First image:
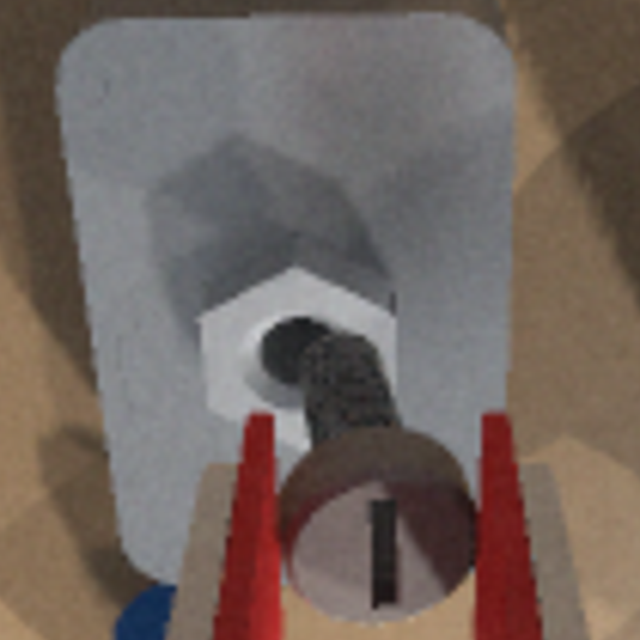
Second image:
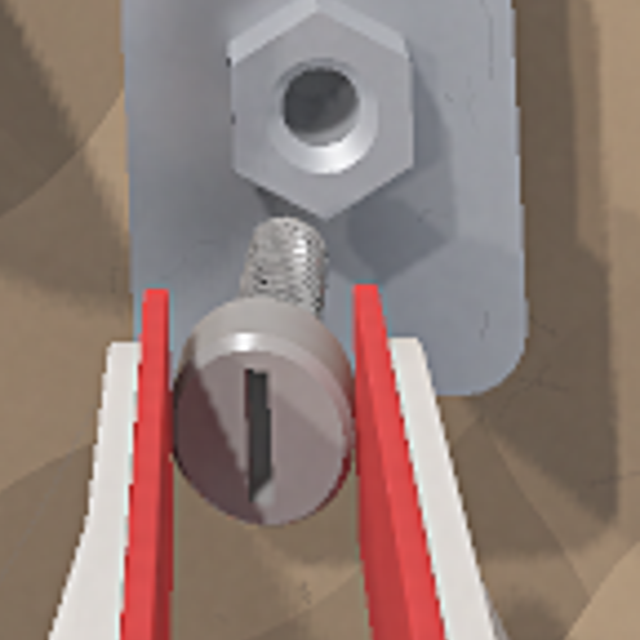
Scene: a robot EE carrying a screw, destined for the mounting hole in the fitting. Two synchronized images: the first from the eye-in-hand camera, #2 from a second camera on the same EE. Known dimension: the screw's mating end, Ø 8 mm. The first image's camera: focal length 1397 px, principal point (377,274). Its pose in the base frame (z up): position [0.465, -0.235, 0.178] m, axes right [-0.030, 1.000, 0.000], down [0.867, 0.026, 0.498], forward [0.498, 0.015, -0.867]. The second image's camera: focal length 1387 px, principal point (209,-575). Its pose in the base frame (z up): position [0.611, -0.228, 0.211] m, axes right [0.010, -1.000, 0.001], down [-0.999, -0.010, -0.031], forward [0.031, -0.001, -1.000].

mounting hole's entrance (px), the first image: (299,362)
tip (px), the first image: (340,367)
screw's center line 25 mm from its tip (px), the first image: (383,551)
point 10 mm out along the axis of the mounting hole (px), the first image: (294,421)
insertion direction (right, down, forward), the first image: [0.00, -0.50, 0.87]
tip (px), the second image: (288,255)
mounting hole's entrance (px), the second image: (322,115)
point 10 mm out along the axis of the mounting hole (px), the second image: (330,162)
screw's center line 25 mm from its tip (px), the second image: (259,433)
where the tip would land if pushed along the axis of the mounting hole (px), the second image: (281,189)
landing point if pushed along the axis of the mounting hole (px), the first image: (343,296)
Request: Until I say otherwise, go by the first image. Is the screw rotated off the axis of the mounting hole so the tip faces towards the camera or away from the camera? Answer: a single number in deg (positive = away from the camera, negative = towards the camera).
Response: +1
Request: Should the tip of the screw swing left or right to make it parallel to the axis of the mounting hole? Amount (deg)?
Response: right, 9°
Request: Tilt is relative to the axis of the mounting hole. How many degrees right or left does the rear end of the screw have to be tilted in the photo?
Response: 9° left.
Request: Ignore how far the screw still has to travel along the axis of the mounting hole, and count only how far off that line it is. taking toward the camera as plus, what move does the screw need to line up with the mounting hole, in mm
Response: -8 mm
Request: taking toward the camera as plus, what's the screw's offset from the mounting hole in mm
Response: +8 mm
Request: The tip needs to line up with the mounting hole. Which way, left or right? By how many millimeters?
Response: left, 4 mm
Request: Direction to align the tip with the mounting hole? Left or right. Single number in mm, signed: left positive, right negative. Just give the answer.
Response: +4
